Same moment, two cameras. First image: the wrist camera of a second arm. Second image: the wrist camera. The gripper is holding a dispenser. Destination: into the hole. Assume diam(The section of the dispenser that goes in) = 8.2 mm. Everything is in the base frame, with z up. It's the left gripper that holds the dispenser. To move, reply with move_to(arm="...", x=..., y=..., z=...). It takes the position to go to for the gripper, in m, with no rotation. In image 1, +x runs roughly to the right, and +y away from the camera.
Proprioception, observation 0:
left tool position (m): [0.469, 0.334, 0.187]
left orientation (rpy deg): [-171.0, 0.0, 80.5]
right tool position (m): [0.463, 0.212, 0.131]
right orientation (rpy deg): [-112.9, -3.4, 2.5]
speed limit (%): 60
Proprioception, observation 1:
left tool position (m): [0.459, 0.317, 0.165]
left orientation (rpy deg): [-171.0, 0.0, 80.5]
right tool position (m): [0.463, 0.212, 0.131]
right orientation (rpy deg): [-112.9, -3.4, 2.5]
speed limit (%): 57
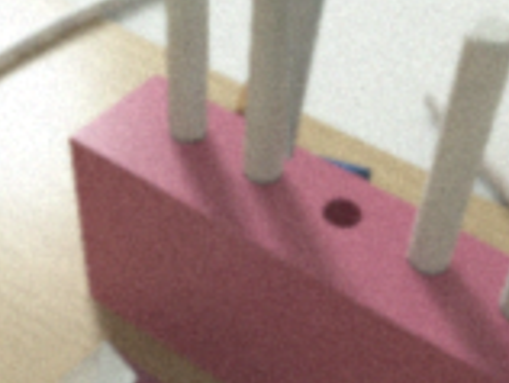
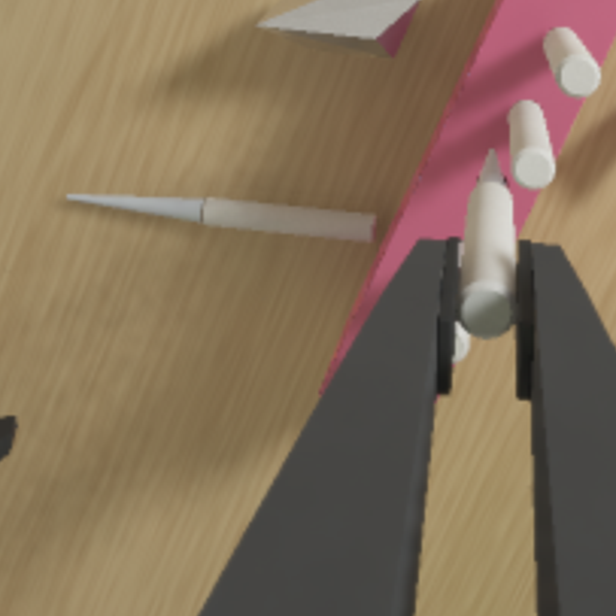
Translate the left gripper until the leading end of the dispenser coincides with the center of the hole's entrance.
move_to(arm="left", x=0.472, y=0.315, z=0.151)
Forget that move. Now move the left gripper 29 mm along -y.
move_to(arm="left", x=0.459, y=0.288, z=0.165)
